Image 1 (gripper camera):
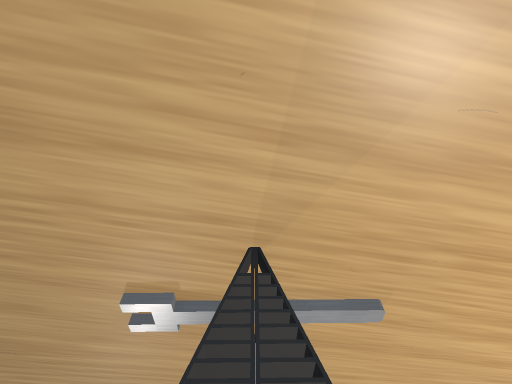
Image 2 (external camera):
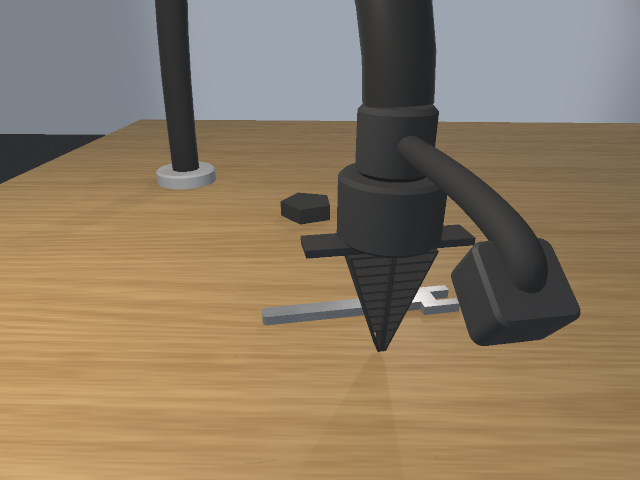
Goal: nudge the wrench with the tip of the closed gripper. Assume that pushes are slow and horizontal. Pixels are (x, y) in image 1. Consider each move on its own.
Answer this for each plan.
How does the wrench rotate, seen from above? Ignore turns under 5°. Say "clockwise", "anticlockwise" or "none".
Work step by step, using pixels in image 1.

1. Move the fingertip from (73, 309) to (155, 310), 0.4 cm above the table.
Center of mass: (243, 312)
The line of the push goes through the center of mass.
That leaves almost no lever to turn it.
Answer: none

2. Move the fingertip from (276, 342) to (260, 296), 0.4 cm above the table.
Center of mass: (243, 312)
Looking along the push, its line passes 1.4 cm right of the center of mass.
Pushing on the right turns it counterclockwise.
Answer: anticlockwise

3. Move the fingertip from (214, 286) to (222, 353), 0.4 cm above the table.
Center of mass: (243, 312)
Looking along the push, its line passes 1.7 cm right of the center of mass.
Pushing on the right turns it counterclockwise.
Answer: anticlockwise

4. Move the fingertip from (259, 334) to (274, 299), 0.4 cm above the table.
Center of mass: (243, 312)
Looking along the push, its line passes 1.7 cm right of the center of mass.
Pushing on the right turns it counterclockwise.
Answer: anticlockwise

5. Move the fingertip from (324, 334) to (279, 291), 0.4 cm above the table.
Center of mass: (243, 312)
Looking along the push, its line passes 3.1 cm right of the center of mass.
Pushing on the right turns it counterclockwise.
Answer: anticlockwise
